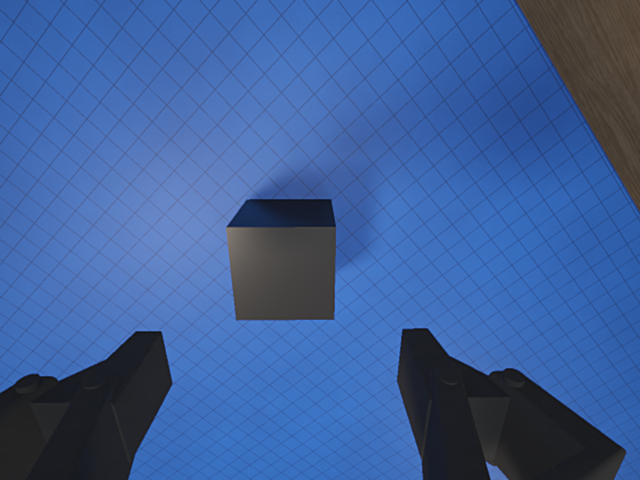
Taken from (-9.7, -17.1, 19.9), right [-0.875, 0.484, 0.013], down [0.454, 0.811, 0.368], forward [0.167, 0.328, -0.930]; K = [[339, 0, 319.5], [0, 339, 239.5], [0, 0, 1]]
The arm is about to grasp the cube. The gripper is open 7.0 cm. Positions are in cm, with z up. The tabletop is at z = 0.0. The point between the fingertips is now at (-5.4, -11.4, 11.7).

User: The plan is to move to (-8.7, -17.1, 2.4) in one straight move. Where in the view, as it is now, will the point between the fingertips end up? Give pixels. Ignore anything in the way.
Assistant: (295, 116)

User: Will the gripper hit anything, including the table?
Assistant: No.
